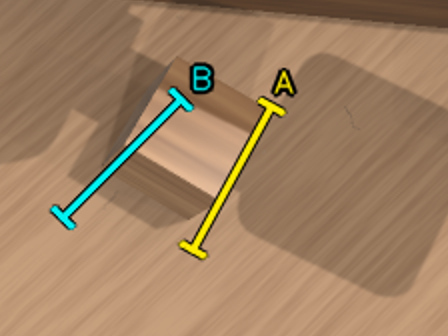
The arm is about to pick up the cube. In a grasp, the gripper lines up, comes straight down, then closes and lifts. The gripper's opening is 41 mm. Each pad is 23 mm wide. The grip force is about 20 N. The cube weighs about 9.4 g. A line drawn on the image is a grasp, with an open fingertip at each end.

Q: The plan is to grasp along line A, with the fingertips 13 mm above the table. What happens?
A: It's held firmly, and lifts cleanly.
